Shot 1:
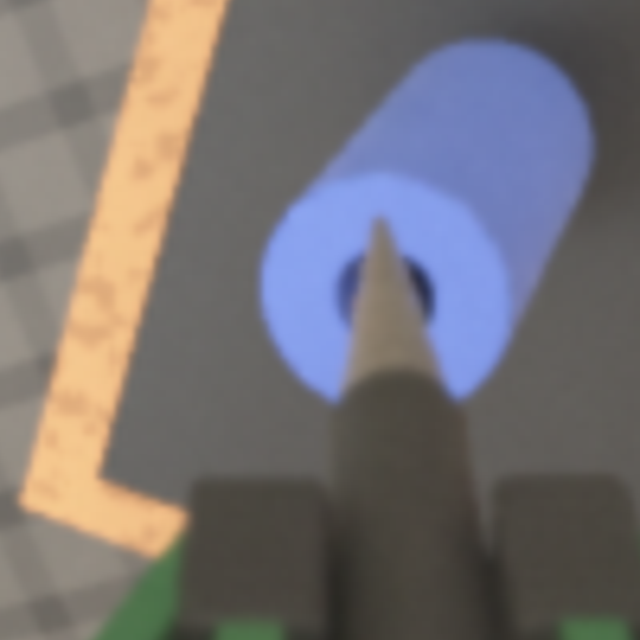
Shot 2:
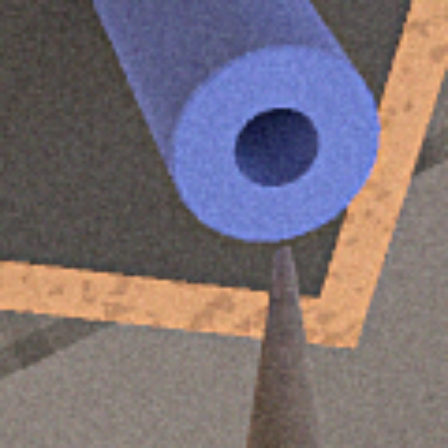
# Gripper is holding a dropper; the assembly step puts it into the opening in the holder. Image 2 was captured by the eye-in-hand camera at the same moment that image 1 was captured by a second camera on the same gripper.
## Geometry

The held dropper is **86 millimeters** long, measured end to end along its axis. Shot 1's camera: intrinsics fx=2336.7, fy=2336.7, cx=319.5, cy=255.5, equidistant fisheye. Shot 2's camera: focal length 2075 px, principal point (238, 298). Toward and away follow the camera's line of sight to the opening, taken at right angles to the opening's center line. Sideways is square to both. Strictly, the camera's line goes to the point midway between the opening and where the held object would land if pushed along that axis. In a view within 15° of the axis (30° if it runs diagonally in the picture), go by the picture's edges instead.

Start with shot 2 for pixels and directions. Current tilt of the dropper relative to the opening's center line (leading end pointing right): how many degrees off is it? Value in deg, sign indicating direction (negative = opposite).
+13
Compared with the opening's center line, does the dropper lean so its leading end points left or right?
right
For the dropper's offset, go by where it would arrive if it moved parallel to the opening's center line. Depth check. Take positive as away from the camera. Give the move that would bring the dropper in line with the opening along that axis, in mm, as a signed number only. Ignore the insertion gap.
-7.7
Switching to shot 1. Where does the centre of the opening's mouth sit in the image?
(385, 298)
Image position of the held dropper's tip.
(380, 224)
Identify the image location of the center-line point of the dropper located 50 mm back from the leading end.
(399, 468)
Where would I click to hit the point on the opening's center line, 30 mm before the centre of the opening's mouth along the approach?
(299, 429)
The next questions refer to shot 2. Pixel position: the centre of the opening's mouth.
(276, 147)
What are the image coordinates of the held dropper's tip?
(284, 253)
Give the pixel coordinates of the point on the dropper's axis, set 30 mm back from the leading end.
(285, 417)
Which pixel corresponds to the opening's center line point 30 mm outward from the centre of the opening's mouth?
(356, 290)
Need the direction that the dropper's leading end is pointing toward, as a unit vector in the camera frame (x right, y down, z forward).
[0.01, -0.51, 0.86]
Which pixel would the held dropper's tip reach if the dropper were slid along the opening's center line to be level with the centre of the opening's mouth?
(268, 223)
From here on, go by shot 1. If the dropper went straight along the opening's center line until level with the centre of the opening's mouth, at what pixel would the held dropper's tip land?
(396, 202)
